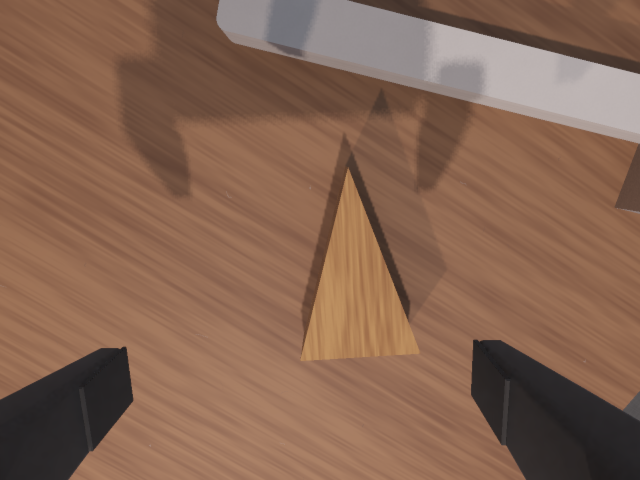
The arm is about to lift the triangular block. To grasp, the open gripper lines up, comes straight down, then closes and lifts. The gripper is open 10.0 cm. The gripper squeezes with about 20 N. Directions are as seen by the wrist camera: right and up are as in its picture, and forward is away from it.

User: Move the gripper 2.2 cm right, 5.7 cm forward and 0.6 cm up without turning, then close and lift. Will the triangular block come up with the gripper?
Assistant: No

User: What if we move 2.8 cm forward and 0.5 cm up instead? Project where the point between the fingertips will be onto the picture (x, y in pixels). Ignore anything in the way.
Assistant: [303, 330]

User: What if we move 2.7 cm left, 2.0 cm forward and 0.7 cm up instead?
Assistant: [223, 331]

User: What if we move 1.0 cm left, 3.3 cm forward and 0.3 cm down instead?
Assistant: [277, 350]

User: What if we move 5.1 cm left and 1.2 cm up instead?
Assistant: [124, 329]

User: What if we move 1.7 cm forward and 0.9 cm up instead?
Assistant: [301, 327]

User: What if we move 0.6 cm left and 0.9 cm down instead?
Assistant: [279, 402]

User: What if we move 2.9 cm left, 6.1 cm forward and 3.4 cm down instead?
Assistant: [240, 402]
